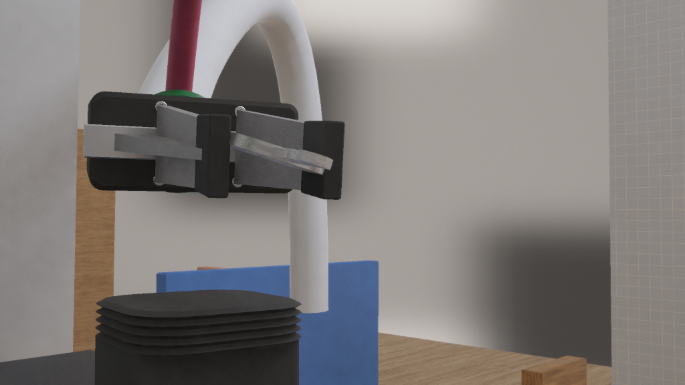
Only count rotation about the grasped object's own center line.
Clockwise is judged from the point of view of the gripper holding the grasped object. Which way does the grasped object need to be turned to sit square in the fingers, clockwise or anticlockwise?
Clockwise

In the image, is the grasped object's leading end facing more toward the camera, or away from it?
Toward
